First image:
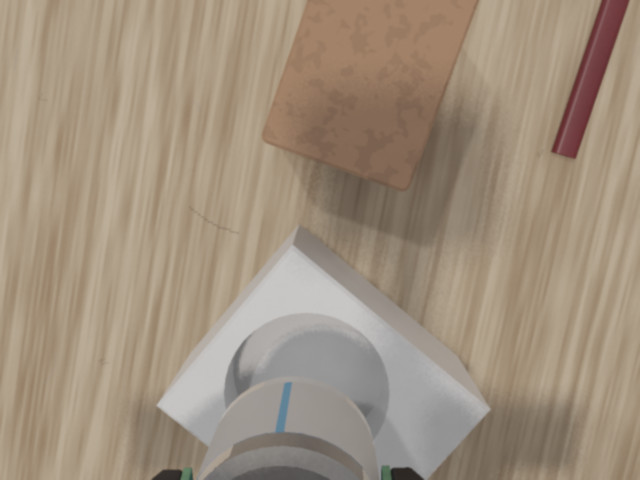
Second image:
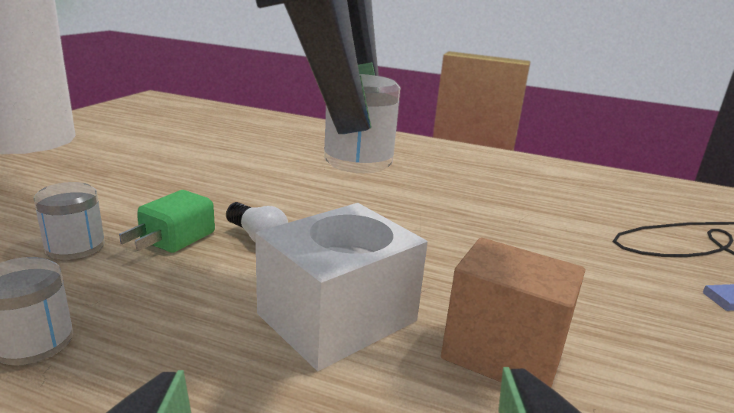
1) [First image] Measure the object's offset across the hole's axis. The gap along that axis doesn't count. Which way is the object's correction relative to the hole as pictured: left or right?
Right

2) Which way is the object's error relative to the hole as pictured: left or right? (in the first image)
Left
